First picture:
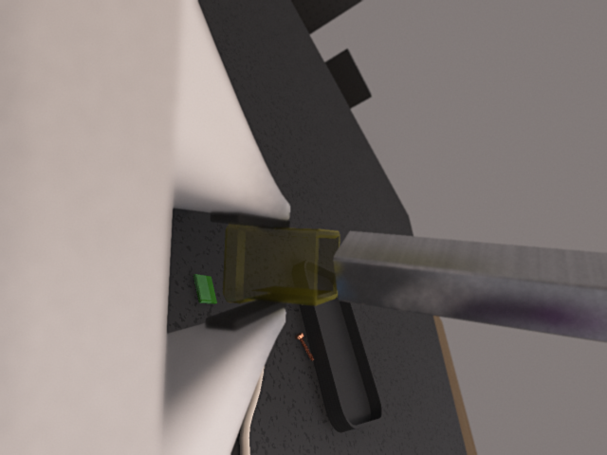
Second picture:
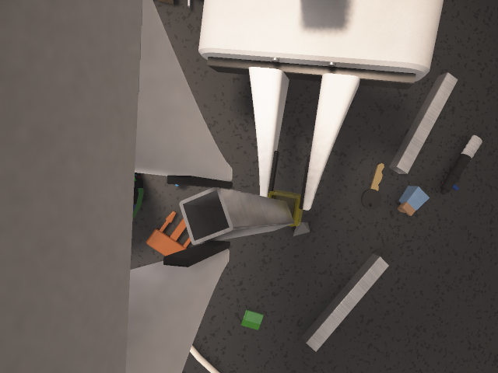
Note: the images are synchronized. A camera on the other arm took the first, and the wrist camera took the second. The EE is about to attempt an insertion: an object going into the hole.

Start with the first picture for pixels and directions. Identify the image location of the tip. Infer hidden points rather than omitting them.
(344, 265)

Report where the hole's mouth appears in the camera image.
(328, 266)

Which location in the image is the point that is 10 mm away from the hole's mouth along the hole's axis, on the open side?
(363, 268)

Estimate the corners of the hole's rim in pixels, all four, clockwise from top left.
(320, 237), (338, 238), (336, 291), (318, 297)

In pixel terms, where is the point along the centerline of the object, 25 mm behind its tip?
(435, 276)

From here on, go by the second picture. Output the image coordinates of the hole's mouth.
(281, 208)

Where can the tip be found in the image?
(279, 216)

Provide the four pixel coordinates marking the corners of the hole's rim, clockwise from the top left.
(271, 194), (295, 199), (290, 223), (267, 218)

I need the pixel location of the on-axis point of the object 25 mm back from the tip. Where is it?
(270, 216)

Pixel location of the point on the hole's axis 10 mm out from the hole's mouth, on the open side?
(278, 209)

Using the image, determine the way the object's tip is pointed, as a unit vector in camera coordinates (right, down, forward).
[0.29, 0.08, 0.95]

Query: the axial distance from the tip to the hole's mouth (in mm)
3

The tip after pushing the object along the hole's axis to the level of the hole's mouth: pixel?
(280, 215)

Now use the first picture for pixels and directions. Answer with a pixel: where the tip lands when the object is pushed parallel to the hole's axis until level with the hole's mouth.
(333, 264)

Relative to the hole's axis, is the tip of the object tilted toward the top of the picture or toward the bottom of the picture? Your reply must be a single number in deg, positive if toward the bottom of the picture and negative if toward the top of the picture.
-3

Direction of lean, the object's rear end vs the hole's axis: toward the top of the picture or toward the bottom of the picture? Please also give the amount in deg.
3° down

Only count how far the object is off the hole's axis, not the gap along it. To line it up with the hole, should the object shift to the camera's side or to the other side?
the camera's side

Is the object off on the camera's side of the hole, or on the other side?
the other side

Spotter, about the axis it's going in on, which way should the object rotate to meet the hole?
Clockwise

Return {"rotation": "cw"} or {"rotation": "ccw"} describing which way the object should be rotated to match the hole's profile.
{"rotation": "cw"}

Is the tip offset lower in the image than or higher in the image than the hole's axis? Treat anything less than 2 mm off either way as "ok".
ok

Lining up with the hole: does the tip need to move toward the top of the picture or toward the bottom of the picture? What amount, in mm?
1 mm down

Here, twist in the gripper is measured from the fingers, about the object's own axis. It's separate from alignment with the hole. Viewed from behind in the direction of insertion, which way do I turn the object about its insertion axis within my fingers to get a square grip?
Clockwise

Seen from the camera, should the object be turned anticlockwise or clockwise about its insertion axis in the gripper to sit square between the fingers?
Clockwise

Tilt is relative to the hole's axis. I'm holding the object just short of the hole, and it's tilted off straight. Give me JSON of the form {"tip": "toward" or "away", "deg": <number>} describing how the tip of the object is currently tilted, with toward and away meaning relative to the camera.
{"tip": "away", "deg": 2}

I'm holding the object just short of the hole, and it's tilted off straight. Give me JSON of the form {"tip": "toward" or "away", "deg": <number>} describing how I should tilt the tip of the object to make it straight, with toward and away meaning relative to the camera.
{"tip": "toward", "deg": 2}
